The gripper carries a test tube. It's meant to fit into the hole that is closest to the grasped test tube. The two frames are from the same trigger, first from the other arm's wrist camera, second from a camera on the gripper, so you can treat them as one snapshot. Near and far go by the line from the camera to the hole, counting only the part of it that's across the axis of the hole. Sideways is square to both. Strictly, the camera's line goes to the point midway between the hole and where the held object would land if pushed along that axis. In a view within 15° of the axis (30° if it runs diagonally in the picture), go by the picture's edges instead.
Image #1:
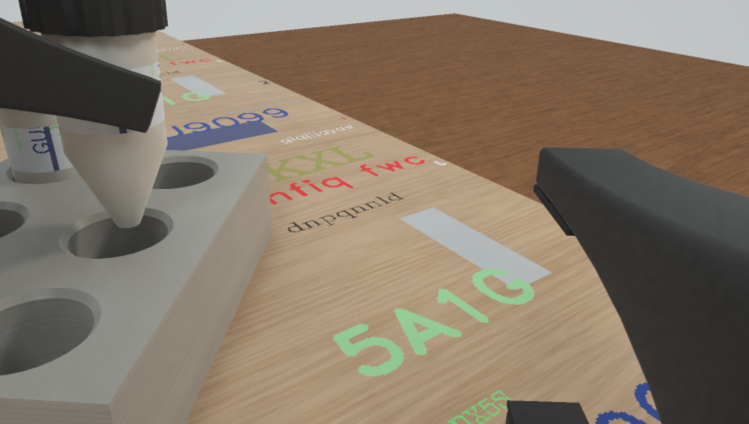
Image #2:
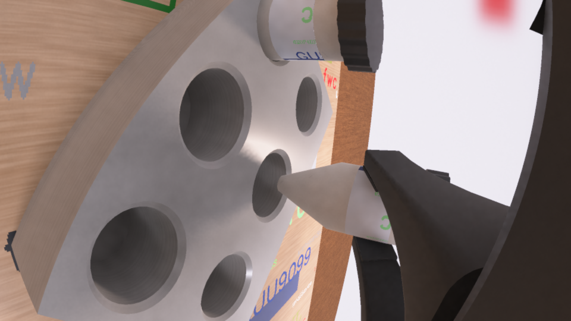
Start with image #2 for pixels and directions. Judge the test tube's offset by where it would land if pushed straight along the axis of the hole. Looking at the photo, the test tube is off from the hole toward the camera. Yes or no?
No

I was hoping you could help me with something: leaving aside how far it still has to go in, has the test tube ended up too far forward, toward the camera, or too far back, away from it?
back

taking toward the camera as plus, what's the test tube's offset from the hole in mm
-3.2 mm

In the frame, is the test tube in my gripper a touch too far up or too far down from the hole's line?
up

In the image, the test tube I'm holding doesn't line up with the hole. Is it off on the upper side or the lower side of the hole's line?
upper

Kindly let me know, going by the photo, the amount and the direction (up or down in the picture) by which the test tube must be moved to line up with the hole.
Down, 2.0 mm

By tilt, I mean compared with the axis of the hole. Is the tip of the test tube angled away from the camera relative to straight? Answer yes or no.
no
